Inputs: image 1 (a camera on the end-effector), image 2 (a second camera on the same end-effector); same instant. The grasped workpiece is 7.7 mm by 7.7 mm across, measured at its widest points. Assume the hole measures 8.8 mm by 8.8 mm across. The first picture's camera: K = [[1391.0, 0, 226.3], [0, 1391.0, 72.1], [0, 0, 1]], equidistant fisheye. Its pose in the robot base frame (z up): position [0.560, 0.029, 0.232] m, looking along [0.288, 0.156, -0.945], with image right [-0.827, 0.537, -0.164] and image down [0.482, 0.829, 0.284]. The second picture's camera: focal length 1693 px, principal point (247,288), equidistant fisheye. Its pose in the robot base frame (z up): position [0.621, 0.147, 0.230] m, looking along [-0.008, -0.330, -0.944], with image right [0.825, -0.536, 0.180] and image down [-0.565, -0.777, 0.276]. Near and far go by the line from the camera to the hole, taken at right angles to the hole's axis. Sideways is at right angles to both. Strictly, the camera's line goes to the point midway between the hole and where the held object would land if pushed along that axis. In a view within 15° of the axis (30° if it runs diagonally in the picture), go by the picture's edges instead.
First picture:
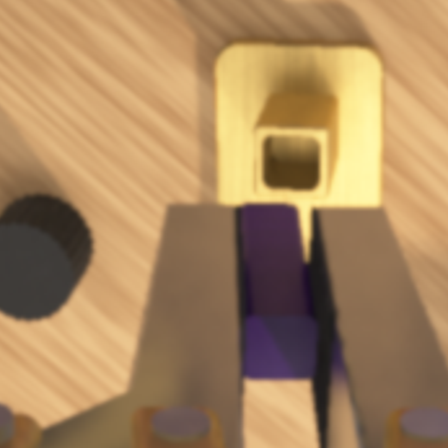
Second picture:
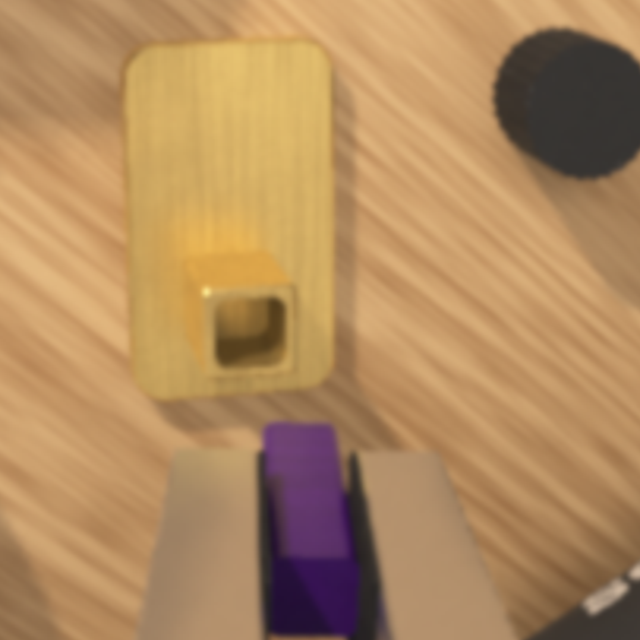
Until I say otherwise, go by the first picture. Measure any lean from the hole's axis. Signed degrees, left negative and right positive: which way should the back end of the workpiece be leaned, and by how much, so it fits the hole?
-9°

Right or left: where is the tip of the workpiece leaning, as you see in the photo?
left

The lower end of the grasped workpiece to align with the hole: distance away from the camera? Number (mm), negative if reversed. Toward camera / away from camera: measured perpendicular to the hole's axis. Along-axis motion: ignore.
+3

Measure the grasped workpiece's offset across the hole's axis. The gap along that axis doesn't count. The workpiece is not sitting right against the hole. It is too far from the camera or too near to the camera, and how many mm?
Too near to the camera, by 3 mm.

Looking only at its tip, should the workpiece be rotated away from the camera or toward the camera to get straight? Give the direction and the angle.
Toward the camera, 3°

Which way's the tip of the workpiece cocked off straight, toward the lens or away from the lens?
Away
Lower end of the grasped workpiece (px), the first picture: (268,231)
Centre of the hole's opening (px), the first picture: (291,163)
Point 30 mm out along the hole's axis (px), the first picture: (262,244)
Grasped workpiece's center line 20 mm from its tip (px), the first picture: (274,301)
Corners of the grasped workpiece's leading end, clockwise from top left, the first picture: (237,201), (300,202), (297,259), (236,258)
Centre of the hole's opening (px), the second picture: (250,333)
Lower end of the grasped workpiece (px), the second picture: (299,457)
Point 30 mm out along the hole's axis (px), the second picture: (304,421)
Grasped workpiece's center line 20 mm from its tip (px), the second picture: (307,541)
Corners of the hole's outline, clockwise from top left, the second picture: (213,300), (286,295), (287,365), (215,371)
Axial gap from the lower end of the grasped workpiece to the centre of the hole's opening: 32 mm
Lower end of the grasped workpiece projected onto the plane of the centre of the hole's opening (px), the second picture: (242,357)
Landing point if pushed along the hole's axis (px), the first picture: (298,144)
